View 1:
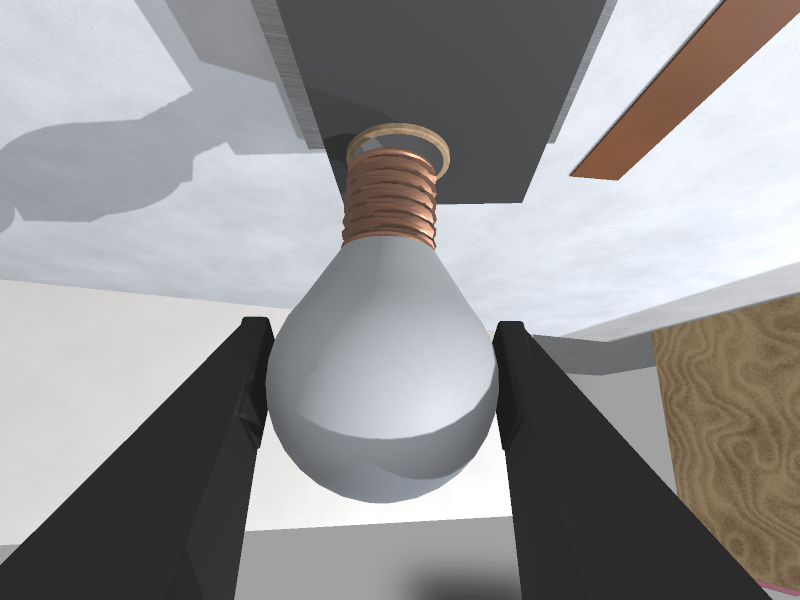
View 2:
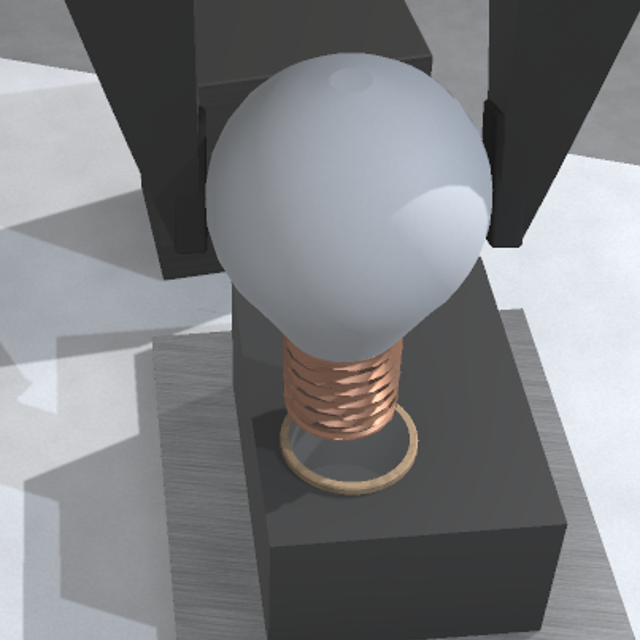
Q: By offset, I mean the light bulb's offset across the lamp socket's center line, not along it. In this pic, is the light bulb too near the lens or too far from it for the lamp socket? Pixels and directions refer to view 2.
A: Too far
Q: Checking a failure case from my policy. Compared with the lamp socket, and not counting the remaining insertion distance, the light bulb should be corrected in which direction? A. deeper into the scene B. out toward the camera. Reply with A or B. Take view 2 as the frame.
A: B
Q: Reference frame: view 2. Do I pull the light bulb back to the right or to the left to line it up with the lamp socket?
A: right
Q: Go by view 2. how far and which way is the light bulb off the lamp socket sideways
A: 2 mm left
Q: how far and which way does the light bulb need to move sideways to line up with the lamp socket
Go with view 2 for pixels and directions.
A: 2 mm right
